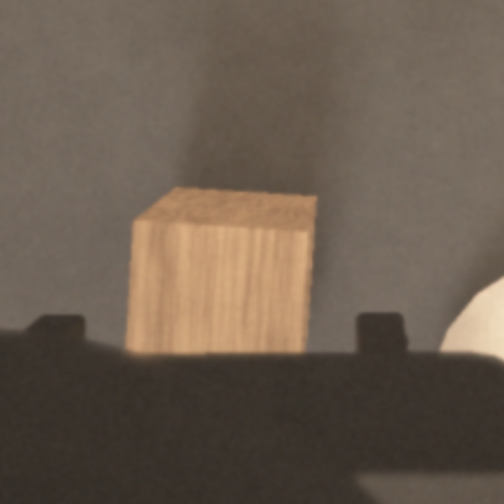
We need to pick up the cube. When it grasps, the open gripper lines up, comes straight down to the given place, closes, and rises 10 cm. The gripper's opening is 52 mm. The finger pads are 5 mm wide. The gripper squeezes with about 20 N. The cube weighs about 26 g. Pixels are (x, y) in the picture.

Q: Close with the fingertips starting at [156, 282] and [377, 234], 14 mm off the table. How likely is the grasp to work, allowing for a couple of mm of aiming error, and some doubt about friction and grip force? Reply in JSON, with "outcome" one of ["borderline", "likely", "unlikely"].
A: {"outcome": "borderline"}
